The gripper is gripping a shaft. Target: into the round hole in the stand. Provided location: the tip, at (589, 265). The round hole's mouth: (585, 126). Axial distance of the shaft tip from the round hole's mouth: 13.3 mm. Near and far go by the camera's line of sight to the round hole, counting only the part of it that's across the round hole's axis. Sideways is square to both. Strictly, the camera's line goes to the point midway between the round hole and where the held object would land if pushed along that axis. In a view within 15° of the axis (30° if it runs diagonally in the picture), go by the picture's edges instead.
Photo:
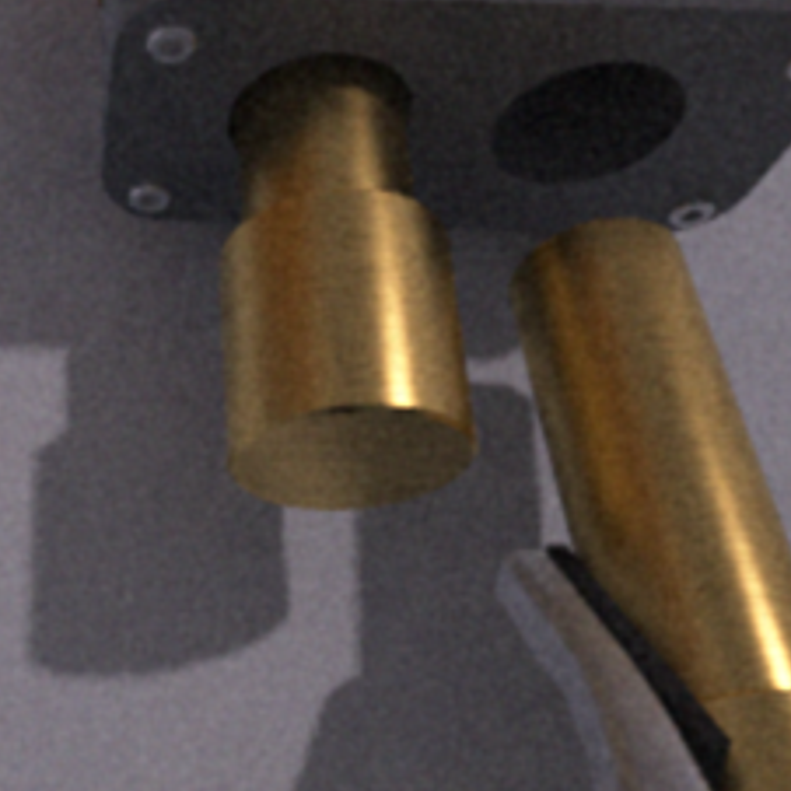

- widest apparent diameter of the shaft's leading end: 145 px
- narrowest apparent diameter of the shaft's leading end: 81 px
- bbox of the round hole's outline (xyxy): [490, 61, 686, 183]
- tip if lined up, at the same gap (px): (607, 233)
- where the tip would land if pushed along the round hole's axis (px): (569, 161)
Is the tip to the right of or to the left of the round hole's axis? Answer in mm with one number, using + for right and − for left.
-2.2
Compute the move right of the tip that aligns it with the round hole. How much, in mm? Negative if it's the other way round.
2.2
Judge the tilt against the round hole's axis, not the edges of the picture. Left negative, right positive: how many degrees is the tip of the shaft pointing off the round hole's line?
-4.4°
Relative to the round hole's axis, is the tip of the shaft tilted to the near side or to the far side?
far side
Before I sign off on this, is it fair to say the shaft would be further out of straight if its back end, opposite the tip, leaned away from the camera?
No
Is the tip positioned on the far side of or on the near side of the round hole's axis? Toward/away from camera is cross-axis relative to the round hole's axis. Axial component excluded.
far side
